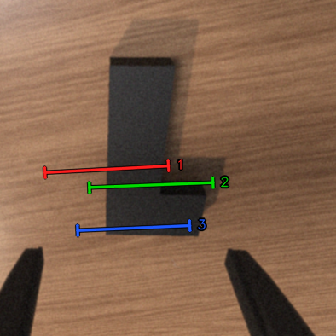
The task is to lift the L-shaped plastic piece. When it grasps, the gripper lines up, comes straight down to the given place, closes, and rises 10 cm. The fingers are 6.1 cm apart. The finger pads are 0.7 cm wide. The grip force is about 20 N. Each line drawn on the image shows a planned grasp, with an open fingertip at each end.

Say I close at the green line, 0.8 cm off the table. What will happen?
It's held firmly, and lifts cleanly.
